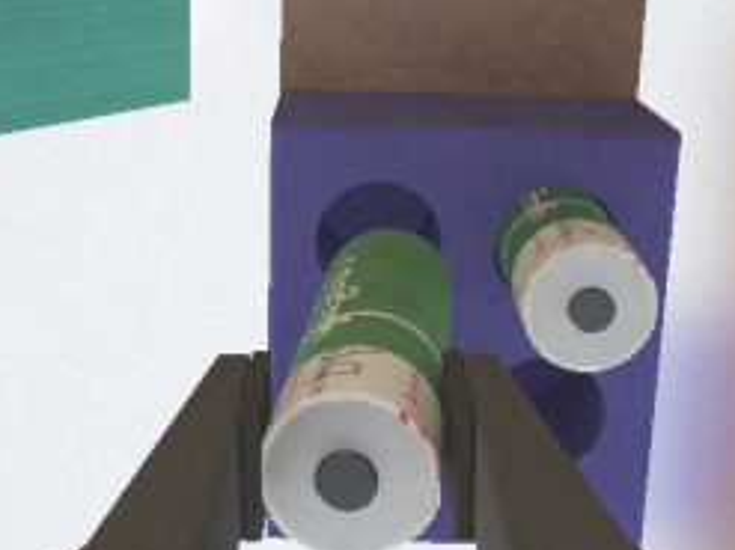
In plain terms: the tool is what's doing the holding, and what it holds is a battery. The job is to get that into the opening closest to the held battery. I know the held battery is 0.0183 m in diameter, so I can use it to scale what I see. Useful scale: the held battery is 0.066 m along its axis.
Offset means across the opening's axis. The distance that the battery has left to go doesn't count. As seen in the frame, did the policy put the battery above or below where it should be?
Below
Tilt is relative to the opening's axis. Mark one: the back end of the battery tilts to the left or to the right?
left
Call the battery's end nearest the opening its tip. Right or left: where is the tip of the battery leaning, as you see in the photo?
right
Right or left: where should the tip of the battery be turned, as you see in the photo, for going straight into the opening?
left
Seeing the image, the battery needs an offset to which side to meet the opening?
The left
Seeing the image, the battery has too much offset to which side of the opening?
The right
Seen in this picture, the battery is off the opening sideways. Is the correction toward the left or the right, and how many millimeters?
Toward the left, 1.2 mm
